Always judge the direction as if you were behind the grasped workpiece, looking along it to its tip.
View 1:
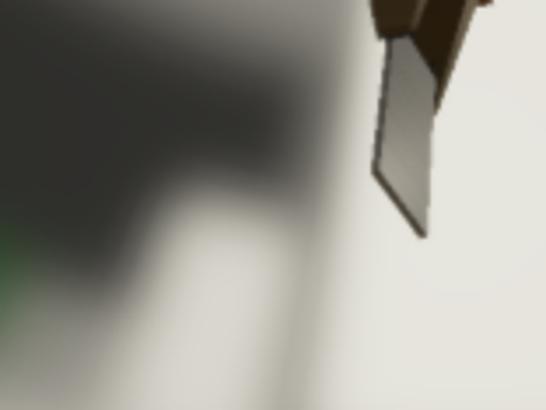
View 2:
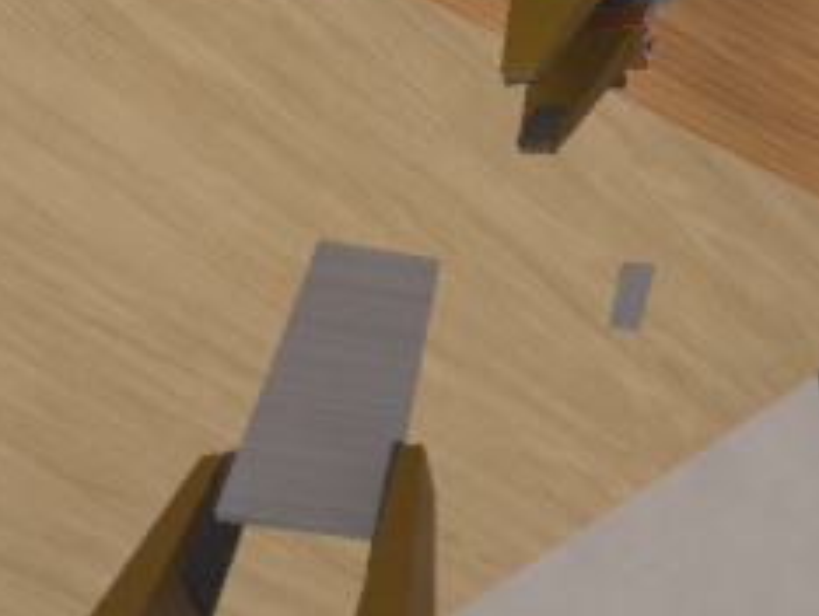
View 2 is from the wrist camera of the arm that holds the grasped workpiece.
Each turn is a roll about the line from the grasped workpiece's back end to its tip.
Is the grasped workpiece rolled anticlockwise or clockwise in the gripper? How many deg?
clockwise, 16°

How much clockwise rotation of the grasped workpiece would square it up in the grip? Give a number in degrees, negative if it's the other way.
-16

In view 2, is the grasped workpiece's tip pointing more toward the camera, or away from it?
away
